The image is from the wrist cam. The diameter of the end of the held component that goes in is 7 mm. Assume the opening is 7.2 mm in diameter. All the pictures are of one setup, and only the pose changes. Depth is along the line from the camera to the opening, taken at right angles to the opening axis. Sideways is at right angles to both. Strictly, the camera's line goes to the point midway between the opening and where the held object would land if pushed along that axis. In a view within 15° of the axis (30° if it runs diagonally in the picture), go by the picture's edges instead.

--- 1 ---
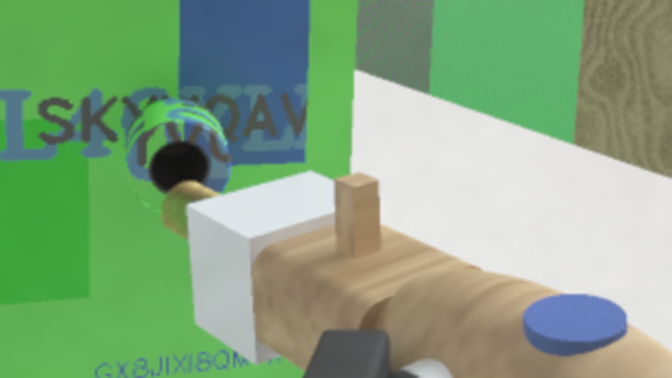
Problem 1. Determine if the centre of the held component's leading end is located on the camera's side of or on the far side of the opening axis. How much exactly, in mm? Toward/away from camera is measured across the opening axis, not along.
4.2 mm to the far side
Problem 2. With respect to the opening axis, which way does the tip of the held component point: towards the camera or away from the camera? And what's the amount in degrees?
3 degrees towards
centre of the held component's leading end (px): (184, 206)
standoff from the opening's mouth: 3.6 mm

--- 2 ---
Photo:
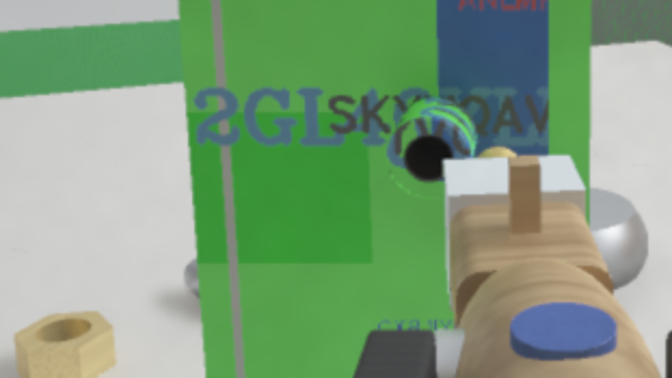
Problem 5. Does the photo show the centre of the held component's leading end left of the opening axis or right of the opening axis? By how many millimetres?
10.5 mm right
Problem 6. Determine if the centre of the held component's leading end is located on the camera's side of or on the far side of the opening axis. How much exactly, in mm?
3.8 mm to the camera's side
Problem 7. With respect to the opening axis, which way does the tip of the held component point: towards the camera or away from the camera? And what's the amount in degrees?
2 degrees away
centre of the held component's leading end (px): (497, 168)
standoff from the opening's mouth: 8.0 mm

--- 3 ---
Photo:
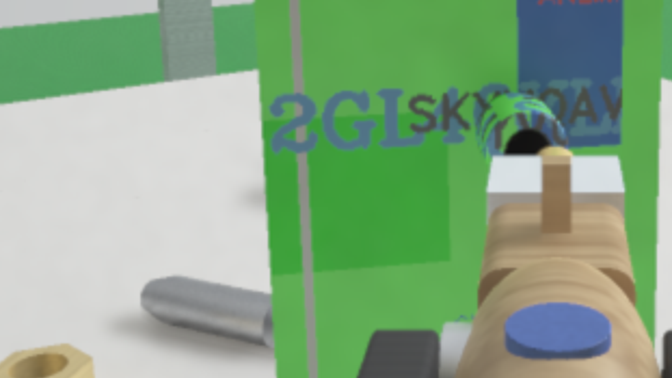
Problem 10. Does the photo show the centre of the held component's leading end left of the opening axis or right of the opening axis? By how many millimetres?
1.9 mm right
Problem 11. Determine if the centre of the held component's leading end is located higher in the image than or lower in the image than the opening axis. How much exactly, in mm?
0.9 mm higher
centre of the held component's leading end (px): (554, 168)
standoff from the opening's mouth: 11.4 mm

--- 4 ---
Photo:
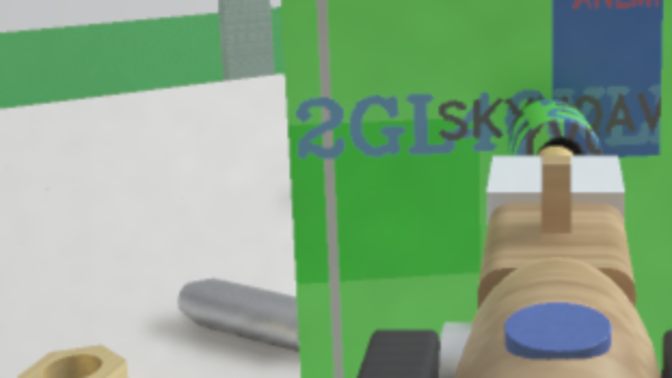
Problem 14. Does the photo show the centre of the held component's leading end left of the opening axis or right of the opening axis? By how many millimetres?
1.3 mm left
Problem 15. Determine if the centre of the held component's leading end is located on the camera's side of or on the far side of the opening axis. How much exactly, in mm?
0.9 mm to the camera's side
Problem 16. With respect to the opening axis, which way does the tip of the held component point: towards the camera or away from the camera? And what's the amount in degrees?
4 degrees away
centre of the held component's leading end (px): (554, 168)
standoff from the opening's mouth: 3.7 mm

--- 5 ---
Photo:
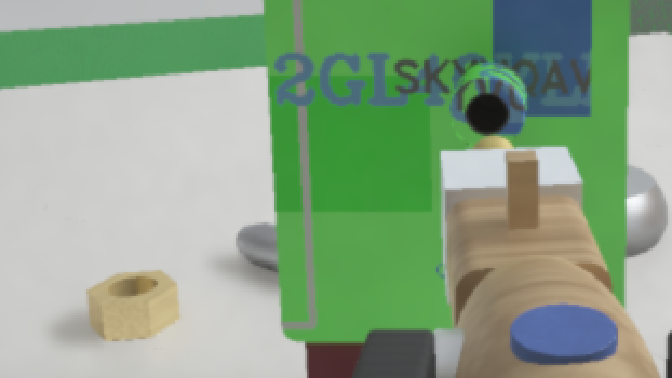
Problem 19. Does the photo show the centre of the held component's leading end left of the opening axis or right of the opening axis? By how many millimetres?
2.2 mm right
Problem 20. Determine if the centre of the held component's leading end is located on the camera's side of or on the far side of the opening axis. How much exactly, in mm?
2.2 mm to the camera's side
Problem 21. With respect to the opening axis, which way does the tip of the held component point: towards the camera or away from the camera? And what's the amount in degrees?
0 degrees
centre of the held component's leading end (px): (492, 157)
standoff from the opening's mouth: 30.4 mm

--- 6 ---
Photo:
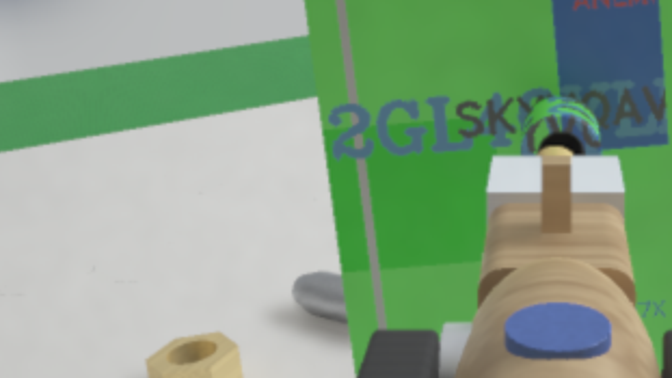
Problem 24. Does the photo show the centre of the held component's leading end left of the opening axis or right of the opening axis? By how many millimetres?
1.0 mm left
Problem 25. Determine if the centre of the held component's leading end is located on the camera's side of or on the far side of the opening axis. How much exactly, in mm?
2.8 mm to the camera's side
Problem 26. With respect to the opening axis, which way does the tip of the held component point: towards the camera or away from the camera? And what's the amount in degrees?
0 degrees
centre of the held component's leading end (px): (554, 168)
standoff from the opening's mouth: 15.8 mm

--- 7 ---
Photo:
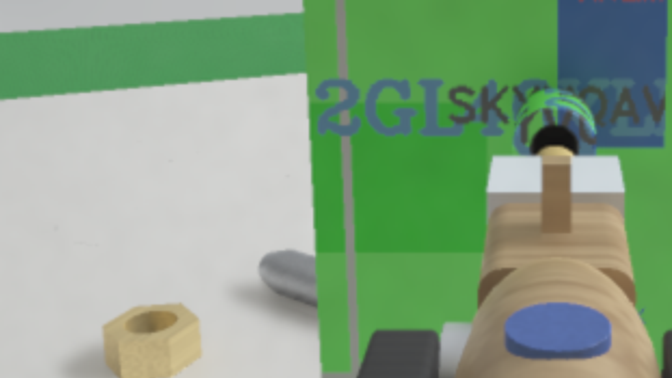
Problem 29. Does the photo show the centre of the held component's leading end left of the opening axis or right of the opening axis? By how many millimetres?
0.0 mm
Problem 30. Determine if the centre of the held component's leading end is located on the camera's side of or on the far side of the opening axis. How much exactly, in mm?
0.0 mm
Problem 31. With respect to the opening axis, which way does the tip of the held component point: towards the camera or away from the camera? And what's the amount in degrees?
0 degrees
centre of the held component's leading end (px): (554, 168)
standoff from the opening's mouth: 10.1 mm

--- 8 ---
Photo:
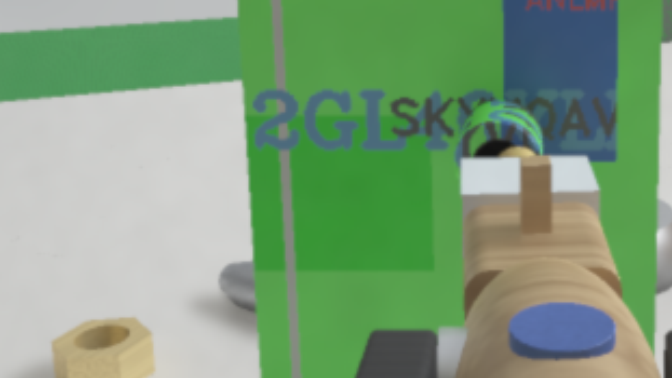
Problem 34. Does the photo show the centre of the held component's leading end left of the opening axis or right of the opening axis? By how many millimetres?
3.0 mm right
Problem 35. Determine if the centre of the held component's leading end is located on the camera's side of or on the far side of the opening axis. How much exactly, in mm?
0.5 mm to the camera's side
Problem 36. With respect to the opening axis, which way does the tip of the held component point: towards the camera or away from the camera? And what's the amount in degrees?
1 degree away
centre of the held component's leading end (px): (517, 168)
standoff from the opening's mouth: 2.9 mm
